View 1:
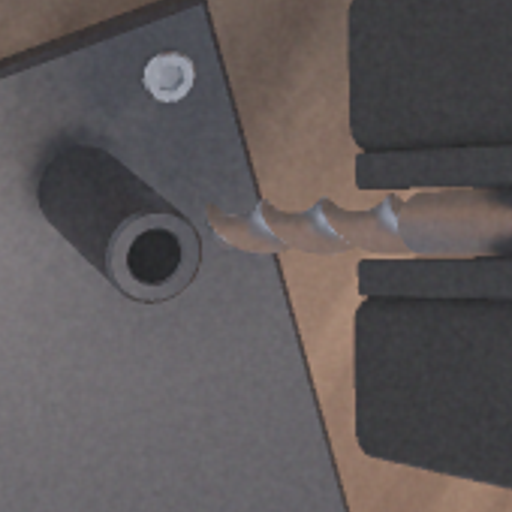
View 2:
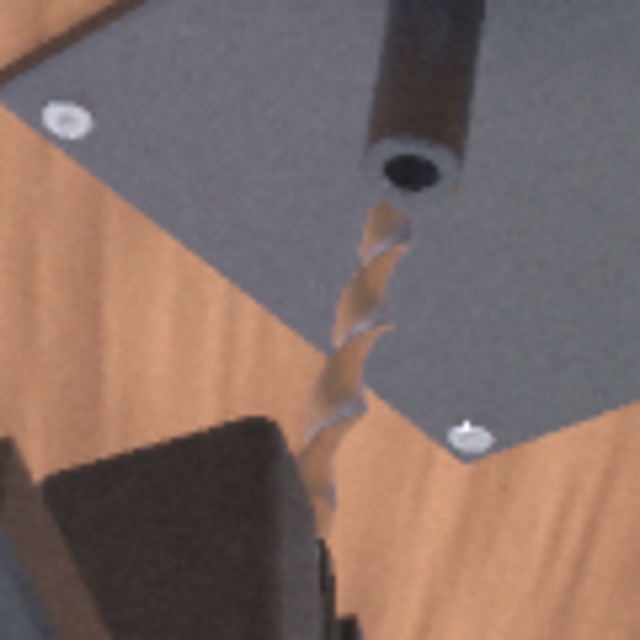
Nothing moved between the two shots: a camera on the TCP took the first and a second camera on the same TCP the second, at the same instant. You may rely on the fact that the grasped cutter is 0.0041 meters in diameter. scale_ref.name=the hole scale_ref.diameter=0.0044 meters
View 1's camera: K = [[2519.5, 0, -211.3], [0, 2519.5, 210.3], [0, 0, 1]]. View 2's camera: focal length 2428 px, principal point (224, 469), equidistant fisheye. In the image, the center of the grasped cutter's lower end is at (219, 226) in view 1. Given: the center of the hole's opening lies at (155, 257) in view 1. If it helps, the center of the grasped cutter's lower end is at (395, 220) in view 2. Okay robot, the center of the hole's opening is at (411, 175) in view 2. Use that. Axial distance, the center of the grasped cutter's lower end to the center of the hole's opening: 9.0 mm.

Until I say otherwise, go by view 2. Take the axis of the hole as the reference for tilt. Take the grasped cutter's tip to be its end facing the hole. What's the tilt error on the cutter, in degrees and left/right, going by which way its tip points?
5° right
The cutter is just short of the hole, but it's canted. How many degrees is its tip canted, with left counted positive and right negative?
-5°
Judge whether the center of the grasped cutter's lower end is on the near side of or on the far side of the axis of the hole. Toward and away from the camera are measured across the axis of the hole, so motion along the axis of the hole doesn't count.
near side
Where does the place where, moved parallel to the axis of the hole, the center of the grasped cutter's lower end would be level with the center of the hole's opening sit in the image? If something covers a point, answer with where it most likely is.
(409, 129)
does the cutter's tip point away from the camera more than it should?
yes
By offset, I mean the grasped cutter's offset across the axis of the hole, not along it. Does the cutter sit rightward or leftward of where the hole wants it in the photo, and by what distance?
Leftward, 0.7 mm
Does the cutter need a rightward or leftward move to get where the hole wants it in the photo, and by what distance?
Rightward, 0.7 mm
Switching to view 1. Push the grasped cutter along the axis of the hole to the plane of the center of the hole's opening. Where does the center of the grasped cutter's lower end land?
(180, 195)
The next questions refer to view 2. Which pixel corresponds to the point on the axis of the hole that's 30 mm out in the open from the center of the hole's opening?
(361, 496)
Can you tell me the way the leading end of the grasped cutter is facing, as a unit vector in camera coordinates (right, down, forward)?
[0.23, -0.63, 0.74]
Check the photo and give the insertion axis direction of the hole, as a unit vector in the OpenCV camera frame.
[0.16, -0.83, 0.54]
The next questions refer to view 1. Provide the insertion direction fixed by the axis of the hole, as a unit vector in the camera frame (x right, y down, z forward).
[-0.18, -0.27, 0.95]
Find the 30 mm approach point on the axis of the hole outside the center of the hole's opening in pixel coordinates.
(295, 383)
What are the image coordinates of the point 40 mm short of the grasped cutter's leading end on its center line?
(476, 222)
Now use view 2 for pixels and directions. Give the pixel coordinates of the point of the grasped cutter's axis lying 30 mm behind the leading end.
(314, 478)
